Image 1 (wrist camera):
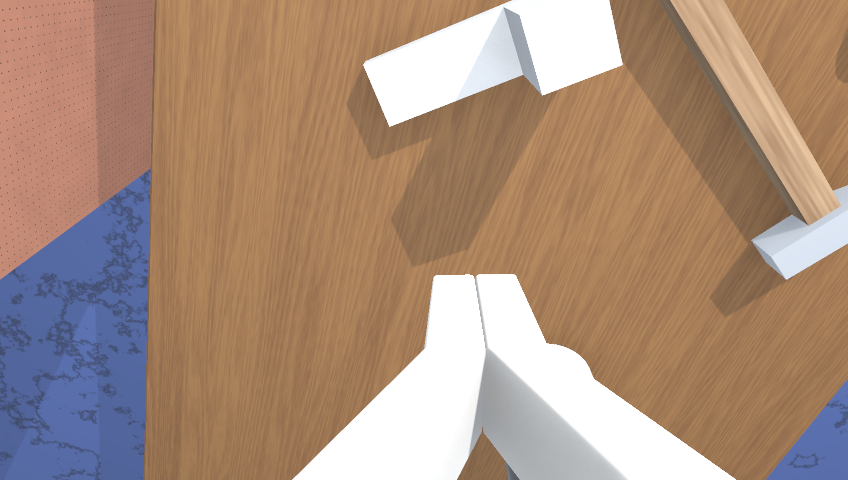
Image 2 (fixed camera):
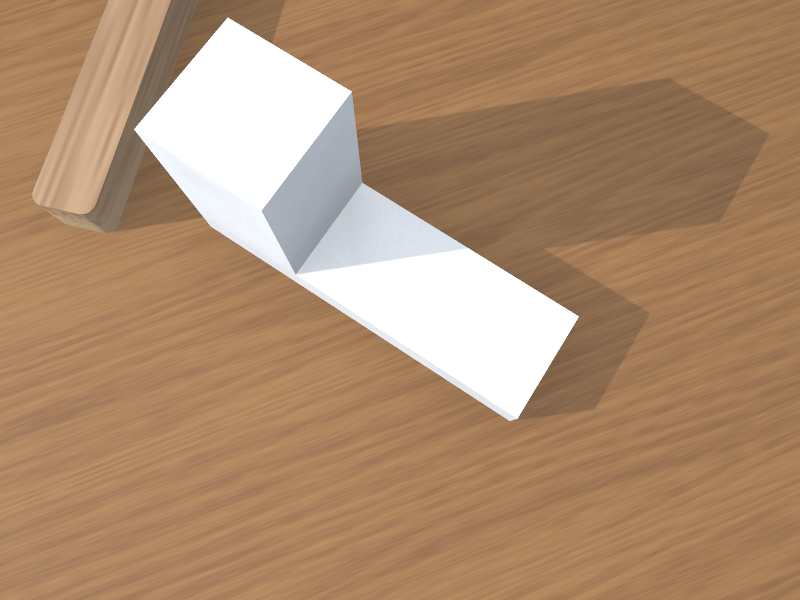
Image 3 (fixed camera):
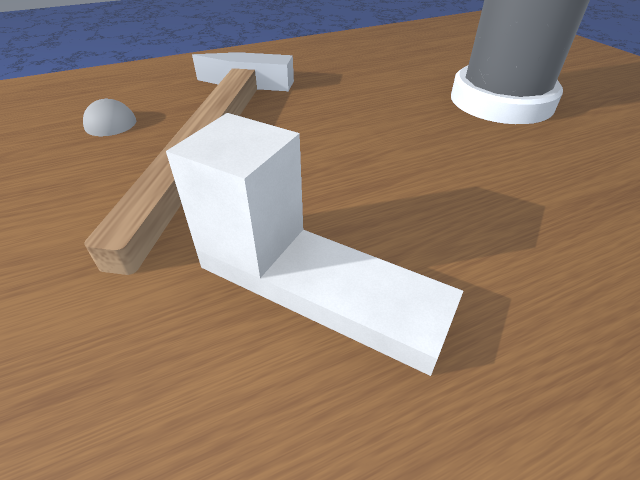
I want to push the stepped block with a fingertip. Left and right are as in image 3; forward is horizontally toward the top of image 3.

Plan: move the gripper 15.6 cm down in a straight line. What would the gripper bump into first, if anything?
Nothing
